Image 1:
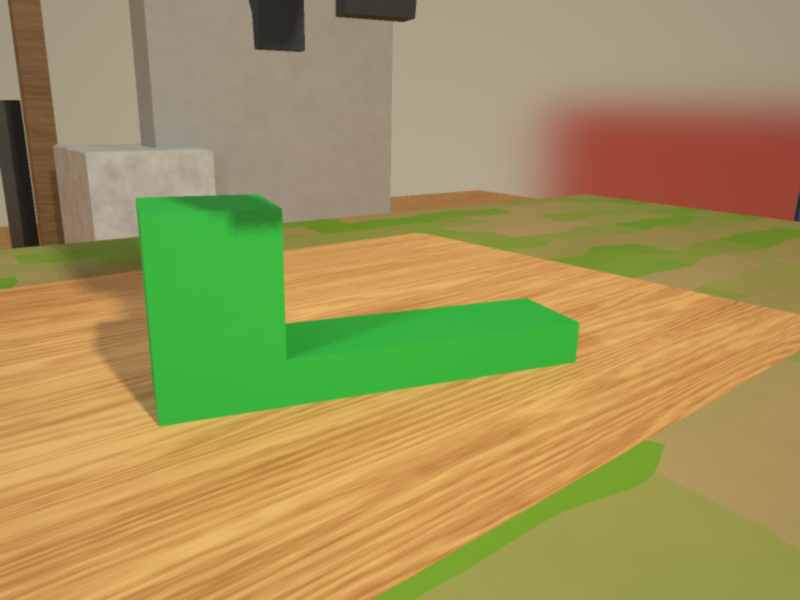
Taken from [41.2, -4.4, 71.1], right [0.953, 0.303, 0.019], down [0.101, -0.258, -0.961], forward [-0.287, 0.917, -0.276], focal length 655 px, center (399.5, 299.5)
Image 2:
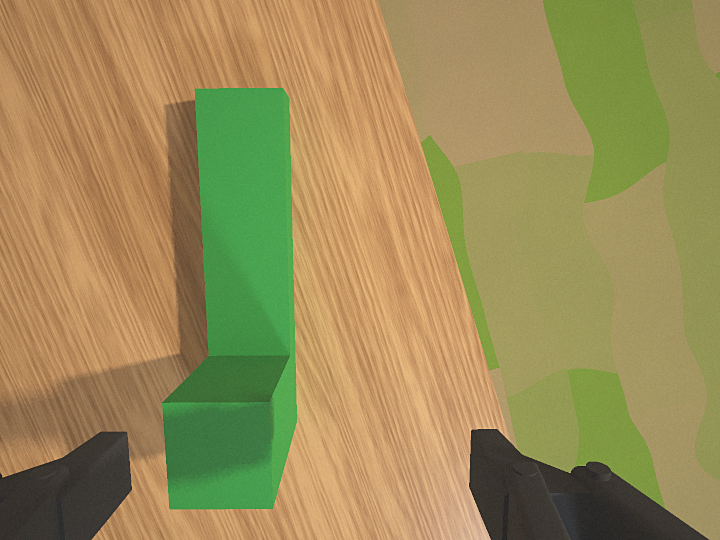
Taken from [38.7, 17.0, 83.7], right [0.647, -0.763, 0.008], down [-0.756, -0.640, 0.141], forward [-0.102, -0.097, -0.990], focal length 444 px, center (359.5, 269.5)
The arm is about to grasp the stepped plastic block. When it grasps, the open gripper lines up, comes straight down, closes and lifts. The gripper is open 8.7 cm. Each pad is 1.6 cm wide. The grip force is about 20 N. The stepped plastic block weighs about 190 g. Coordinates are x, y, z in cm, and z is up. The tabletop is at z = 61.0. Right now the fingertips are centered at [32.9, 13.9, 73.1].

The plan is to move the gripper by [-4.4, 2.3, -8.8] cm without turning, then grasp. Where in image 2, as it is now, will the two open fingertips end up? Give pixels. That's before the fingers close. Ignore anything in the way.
[129, 389] and [319, 388]

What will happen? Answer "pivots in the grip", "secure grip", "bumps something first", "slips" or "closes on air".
secure grip

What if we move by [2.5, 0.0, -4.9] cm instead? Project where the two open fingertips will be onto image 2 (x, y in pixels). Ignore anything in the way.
[240, 333] and [483, 332]

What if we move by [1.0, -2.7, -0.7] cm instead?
[246, 479] and [561, 477]

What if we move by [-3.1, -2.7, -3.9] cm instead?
[196, 507] and [441, 505]

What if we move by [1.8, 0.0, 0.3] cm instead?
[166, 416] and [521, 414]

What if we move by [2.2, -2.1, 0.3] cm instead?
[243, 456] and [592, 454]

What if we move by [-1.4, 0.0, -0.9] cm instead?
[115, 479] and [428, 477]
